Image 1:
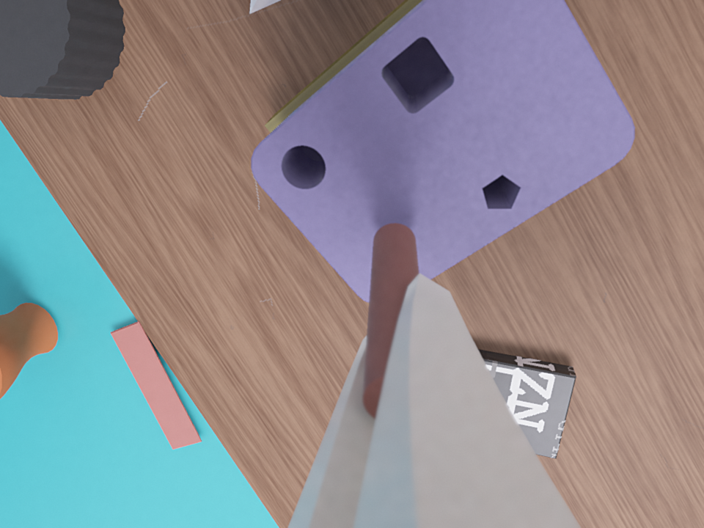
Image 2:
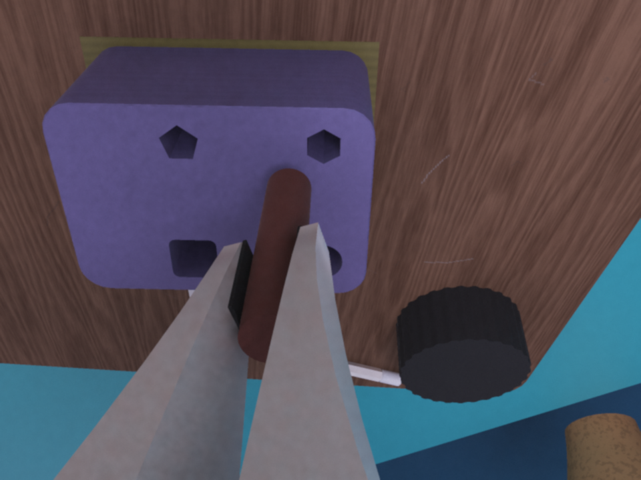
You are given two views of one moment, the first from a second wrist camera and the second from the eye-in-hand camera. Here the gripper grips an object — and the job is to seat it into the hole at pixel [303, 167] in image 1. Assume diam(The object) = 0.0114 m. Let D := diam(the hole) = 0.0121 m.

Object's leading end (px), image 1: (394, 242)
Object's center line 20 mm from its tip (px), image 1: (395, 282)
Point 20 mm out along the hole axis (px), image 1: (287, 192)
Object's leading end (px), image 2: (289, 188)
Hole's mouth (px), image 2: (321, 261)
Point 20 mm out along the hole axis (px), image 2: (320, 307)
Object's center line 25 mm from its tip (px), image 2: (282, 241)
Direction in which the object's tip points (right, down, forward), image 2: [0.02, -0.54, 0.84]
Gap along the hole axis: 7.7 mm
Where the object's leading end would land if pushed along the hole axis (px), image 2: (290, 173)
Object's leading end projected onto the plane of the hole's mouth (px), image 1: (395, 230)
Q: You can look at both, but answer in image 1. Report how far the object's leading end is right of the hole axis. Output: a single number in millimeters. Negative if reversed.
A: 28.9
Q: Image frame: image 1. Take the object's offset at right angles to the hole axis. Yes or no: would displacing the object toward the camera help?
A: Yes
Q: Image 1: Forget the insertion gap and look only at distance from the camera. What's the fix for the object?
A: Move it toward the camera.
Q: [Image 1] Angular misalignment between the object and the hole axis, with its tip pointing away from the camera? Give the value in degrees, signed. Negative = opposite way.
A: -2
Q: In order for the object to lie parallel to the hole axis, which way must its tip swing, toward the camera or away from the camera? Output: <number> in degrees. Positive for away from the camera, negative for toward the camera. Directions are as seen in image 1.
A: 2
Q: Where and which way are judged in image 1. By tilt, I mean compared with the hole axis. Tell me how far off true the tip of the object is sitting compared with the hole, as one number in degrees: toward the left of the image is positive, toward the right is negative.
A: 2°
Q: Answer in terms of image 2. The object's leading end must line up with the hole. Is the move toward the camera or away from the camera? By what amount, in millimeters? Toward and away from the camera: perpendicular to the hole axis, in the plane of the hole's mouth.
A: Away, 28.8 mm
